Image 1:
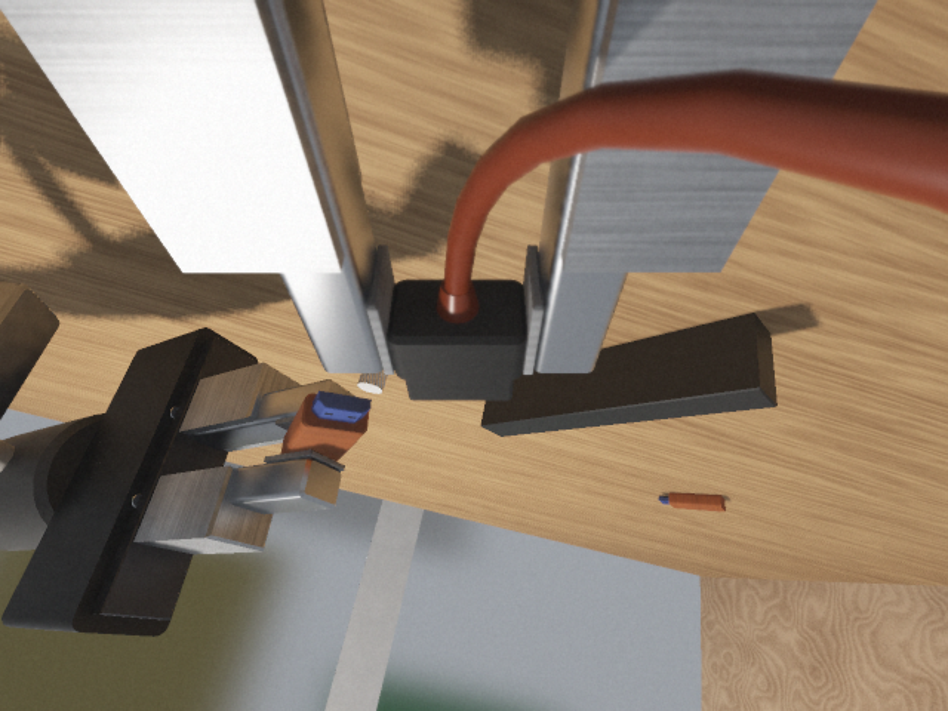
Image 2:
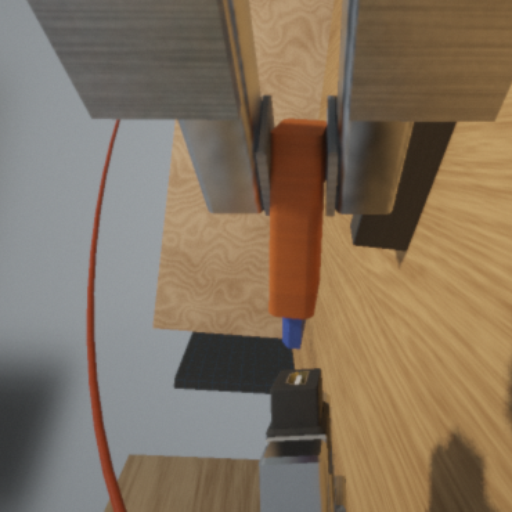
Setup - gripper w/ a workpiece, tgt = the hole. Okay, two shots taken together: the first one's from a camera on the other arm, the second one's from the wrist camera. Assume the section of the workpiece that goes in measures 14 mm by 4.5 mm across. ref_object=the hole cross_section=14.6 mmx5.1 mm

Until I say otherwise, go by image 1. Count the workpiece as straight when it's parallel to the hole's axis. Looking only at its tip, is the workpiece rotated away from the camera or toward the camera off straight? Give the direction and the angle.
Toward the camera, 16°
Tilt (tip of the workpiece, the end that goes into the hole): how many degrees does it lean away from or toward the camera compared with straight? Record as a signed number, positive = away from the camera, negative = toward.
-16°
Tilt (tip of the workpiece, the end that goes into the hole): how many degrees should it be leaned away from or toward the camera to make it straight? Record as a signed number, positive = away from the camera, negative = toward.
16°
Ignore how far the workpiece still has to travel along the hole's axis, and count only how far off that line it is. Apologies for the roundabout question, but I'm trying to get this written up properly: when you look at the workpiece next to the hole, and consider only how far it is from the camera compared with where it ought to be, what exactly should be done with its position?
Move it closer to the camera
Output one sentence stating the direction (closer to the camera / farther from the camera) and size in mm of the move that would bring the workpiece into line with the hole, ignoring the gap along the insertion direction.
Move it 12.3 mm closer to the camera.
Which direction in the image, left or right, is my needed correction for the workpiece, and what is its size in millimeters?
Right, 28.8 mm
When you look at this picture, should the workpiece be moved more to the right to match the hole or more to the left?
right
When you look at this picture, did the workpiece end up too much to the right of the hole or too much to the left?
left
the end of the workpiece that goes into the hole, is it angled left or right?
right
